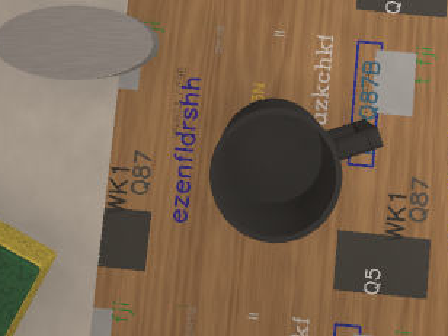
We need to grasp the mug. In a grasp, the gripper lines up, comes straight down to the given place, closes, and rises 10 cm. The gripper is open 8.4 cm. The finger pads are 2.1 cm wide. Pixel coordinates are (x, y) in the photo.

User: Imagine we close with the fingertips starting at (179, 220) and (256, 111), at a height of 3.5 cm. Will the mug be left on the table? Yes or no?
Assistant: Yes
